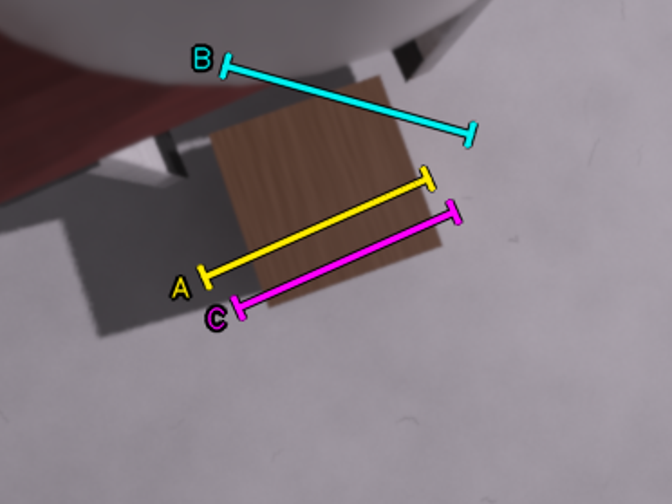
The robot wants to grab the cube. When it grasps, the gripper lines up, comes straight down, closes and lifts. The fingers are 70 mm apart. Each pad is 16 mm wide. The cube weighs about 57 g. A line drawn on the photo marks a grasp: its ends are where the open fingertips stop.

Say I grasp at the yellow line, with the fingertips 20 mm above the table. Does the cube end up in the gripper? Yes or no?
Yes
